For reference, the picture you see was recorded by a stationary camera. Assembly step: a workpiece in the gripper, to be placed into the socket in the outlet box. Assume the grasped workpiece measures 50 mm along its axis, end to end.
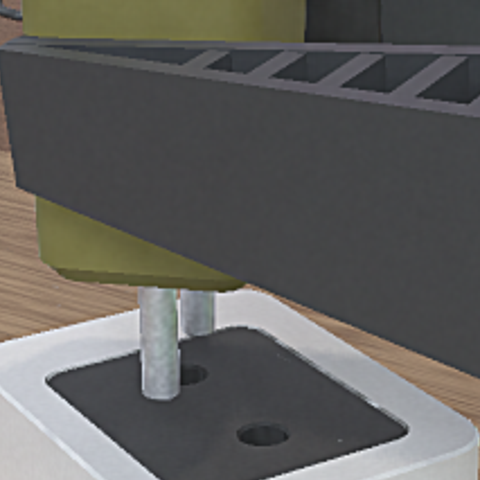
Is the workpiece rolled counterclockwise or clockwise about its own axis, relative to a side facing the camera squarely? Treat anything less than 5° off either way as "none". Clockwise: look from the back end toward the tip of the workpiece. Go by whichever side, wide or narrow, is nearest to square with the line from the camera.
Clockwise

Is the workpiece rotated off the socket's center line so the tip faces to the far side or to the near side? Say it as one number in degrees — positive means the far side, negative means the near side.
0

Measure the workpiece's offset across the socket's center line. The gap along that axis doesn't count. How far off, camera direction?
9.3 mm too far from the camera.

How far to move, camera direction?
9.3 mm toward the camera.

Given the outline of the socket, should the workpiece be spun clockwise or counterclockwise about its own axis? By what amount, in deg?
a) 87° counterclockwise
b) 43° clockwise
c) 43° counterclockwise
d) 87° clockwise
c

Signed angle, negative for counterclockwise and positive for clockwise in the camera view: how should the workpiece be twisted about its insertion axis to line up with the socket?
-43°

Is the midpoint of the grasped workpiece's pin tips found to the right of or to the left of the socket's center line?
Left

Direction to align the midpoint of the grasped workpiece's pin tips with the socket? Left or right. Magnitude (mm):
4.8 mm right

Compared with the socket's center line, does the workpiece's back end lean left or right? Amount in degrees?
1° right

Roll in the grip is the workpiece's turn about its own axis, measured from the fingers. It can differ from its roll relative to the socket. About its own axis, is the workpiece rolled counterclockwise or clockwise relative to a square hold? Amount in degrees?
18° counterclockwise

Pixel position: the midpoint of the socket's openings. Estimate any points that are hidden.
(221, 403)

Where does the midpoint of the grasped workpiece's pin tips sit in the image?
(180, 362)

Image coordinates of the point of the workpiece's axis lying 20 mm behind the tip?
(176, 205)

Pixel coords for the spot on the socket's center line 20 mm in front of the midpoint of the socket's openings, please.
(216, 243)

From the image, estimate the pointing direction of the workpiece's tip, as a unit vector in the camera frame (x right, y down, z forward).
[0.00, 0.87, 0.50]

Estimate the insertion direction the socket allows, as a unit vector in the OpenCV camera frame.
[0.01, 0.86, 0.51]

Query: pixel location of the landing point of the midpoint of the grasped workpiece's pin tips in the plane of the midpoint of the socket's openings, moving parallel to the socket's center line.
(180, 371)

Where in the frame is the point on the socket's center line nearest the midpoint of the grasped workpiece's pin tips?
(221, 394)
